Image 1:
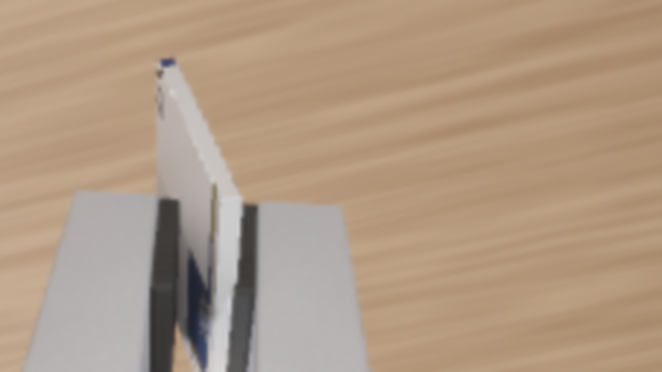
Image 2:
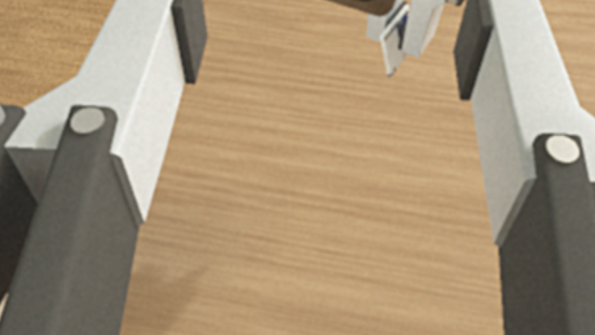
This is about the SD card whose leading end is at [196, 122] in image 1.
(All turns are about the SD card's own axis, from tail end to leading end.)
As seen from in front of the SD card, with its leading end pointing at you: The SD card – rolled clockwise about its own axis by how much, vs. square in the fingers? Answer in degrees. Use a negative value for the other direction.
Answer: -19
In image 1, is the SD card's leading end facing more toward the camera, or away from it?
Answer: toward
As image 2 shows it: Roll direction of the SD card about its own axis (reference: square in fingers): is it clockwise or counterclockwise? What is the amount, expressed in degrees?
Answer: counterclockwise, 19°
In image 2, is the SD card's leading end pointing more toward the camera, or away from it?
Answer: toward
